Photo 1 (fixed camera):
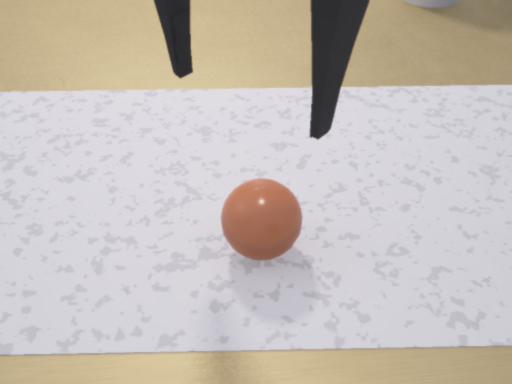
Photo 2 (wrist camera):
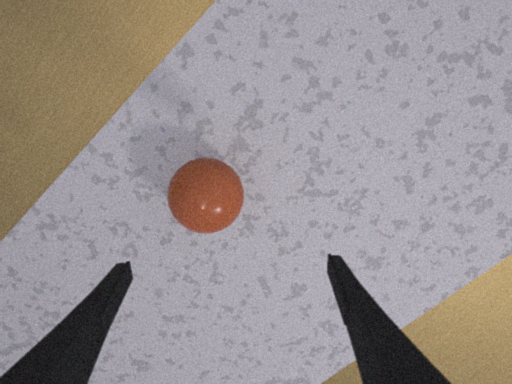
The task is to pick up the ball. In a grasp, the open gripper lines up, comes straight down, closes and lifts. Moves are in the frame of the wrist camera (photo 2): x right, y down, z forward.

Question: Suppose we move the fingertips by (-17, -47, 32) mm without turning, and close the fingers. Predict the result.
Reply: The fingers miss it, and close on air.
